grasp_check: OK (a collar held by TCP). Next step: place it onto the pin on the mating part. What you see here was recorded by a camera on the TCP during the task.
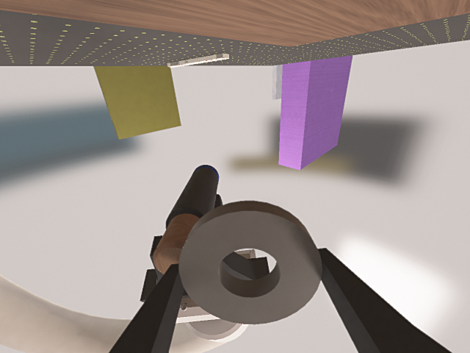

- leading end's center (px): [248, 258]
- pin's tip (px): [175, 263]
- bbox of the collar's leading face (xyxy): [185, 200, 313, 305]
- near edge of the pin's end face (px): [176, 247]
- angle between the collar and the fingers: 4°
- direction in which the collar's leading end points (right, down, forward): [0.05, -0.32, 0.95]
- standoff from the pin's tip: 2.1 mm
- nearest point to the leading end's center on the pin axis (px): [174, 266]
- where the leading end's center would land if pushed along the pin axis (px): [248, 255]
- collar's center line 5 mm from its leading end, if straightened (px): [249, 266]

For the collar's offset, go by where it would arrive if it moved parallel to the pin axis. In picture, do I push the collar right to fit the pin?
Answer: No

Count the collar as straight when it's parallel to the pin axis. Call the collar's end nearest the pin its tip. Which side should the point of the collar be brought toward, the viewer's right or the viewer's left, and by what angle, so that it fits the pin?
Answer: The viewer's left, 4°

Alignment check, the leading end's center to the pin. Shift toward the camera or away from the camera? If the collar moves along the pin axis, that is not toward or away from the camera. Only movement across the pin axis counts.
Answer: away

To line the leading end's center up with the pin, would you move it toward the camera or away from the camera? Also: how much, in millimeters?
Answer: away, 9.0 mm
